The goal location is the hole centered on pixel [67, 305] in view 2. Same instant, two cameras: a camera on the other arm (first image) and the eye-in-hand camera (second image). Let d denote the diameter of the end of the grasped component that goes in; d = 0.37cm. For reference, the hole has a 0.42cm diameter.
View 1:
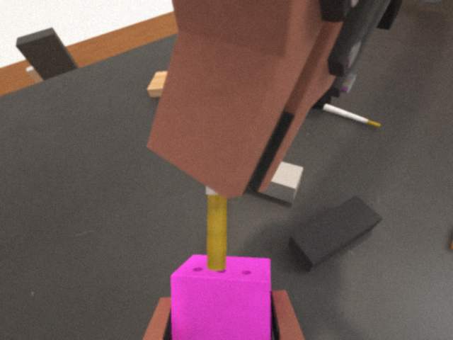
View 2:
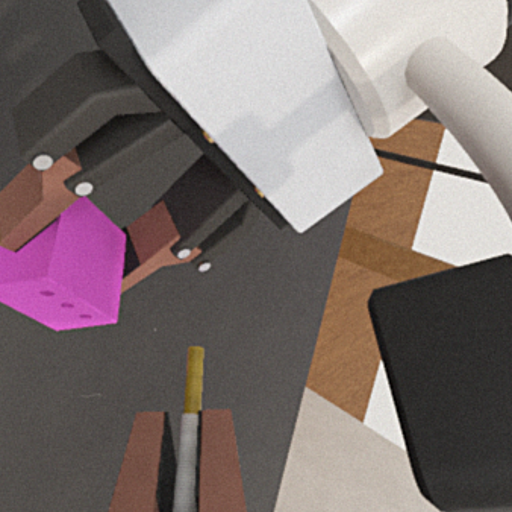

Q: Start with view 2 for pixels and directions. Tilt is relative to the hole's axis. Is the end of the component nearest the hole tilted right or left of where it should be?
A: right

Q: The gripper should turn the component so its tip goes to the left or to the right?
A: So the tip goes to the left.

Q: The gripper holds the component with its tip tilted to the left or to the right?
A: The tip is tilted to the right.

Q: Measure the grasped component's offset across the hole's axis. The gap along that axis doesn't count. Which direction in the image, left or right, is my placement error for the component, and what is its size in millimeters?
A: Right, 34.9 mm

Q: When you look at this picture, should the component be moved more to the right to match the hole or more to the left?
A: left

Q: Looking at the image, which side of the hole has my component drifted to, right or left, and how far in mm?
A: Right, 34.9 mm

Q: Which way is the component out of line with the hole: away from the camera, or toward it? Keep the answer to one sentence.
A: It is out of line toward the camera.

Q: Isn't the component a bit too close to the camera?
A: Yes

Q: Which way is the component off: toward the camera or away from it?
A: Toward the camera, 33.7 mm.
